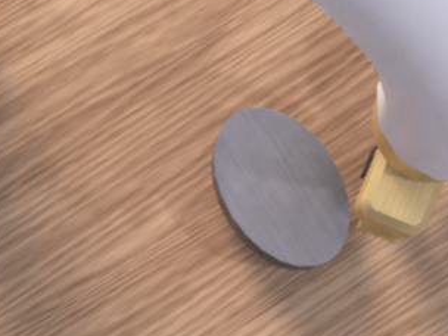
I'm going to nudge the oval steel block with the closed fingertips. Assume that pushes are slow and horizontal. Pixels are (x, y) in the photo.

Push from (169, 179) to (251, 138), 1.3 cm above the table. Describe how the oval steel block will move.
It slides, and turns clockwise by about 30° (seen from above).

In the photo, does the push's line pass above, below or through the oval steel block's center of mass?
Above it

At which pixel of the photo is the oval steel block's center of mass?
(278, 190)

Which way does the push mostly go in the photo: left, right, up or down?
right
